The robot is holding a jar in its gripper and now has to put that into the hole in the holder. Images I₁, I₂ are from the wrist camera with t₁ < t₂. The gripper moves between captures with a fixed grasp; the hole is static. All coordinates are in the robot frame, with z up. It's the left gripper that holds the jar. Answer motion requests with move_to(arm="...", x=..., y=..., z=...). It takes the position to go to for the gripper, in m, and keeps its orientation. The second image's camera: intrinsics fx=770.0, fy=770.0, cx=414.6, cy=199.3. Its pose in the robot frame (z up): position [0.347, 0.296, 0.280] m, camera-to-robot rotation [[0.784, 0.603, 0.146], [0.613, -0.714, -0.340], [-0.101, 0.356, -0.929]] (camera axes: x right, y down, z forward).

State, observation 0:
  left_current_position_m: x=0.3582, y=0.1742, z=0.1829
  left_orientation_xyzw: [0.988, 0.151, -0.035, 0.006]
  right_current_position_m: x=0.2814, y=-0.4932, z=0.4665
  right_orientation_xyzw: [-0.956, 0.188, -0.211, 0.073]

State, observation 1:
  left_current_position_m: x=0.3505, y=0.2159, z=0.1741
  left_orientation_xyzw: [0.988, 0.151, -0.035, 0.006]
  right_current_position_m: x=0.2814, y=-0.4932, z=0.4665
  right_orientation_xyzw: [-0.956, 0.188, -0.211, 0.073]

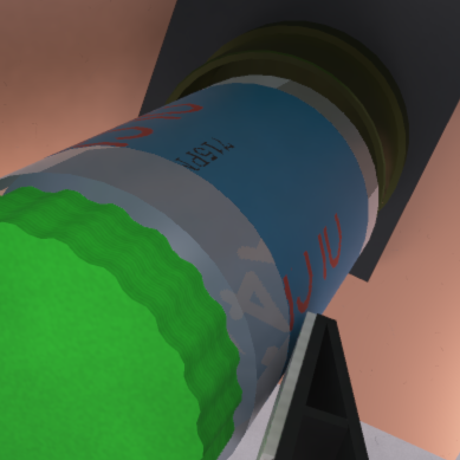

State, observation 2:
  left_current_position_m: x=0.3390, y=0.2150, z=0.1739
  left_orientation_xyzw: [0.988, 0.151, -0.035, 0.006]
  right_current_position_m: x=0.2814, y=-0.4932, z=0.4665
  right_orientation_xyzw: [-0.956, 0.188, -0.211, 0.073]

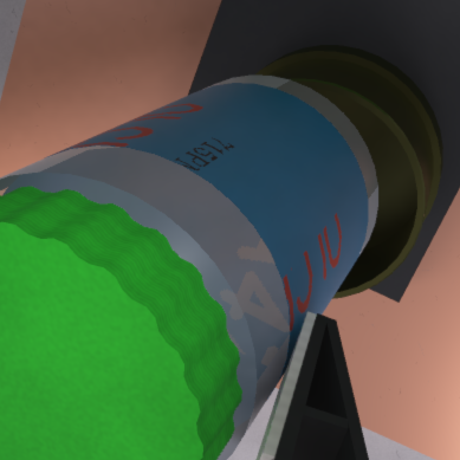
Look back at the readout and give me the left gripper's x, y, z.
x=0.3390, y=0.2150, z=0.1739
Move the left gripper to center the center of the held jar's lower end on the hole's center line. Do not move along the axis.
move_to(arm="left", x=0.3474, y=0.2146, z=0.1739)
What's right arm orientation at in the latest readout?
[-0.956, 0.188, -0.211, 0.073]
